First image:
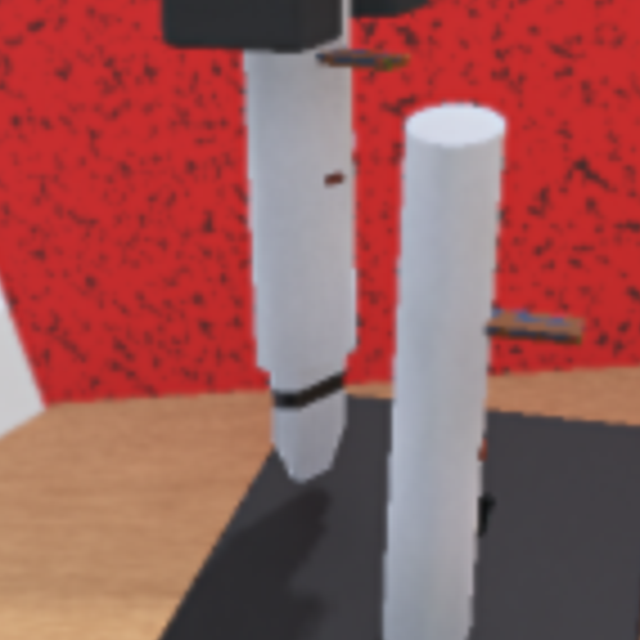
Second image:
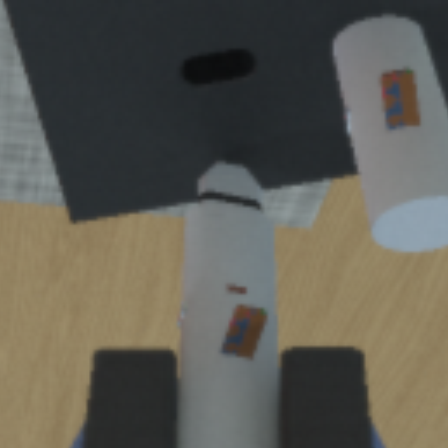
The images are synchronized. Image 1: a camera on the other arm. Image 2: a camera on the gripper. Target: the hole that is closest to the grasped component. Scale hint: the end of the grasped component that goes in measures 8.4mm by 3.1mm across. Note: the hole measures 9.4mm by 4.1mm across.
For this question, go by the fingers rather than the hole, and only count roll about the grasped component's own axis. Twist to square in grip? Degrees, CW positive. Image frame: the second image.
-15°

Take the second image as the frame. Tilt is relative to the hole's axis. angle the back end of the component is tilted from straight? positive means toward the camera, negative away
-4°

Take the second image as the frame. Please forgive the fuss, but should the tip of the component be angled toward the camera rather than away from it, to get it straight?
No

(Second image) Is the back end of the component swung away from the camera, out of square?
Yes

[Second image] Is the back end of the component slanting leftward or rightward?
It slants leftward.

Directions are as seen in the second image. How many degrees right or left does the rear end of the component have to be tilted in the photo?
2° right.

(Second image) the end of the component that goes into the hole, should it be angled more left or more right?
left

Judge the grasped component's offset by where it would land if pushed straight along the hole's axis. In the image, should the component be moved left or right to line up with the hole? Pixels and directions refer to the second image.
Left

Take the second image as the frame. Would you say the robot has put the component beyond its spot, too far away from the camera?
Yes

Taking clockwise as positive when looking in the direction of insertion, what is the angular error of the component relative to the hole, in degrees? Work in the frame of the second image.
24°
